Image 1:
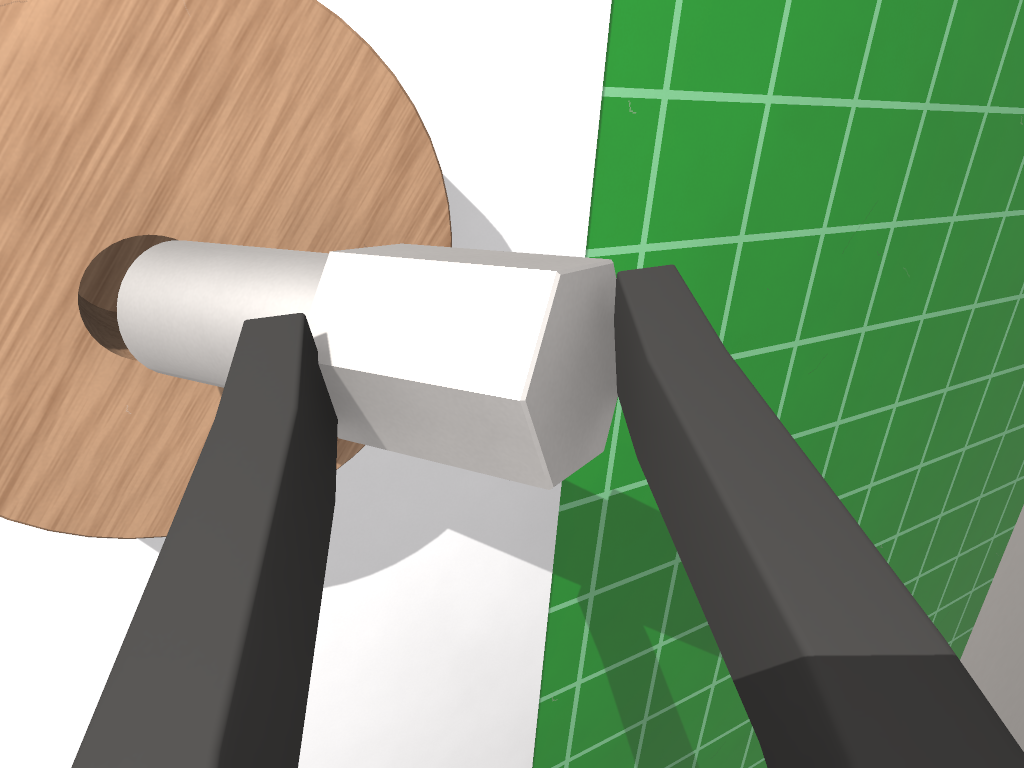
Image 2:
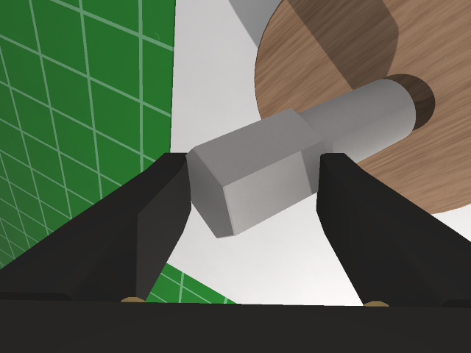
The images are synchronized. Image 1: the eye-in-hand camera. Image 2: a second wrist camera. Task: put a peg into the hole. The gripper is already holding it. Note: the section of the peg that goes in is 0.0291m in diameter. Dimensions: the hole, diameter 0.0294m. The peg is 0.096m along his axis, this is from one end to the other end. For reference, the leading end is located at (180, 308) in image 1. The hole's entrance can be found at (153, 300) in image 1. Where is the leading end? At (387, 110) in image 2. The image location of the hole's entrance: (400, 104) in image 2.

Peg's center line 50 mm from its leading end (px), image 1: (357, 336)
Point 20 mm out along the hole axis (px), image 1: (171, 329)
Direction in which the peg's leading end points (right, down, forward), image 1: [-0.86, -0.15, 0.49]
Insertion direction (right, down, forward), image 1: [-0.54, -0.38, 0.75]
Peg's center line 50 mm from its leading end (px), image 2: (303, 149)
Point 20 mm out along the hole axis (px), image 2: (391, 123)
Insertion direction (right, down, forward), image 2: [0.48, -0.54, 0.69]
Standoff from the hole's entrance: 9.5 mm
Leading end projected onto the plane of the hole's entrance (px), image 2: (391, 102)
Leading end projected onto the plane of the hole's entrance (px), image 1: (171, 295)
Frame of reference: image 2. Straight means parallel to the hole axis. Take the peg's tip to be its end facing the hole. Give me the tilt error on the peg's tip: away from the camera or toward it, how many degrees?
Toward the camera, 8°
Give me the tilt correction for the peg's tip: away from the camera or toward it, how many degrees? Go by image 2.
Away from the camera, 8°
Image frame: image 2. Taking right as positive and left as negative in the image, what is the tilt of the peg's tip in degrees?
26°
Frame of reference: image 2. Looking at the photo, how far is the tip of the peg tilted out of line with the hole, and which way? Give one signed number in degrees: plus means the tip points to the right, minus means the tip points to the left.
26°
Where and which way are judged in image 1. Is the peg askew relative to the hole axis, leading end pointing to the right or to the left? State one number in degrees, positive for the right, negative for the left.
-27
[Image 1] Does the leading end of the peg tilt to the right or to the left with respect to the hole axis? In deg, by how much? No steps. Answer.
Left, 27°
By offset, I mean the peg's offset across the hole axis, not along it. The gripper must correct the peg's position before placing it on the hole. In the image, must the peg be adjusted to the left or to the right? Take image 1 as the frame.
To the left
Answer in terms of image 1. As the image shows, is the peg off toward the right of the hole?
Yes
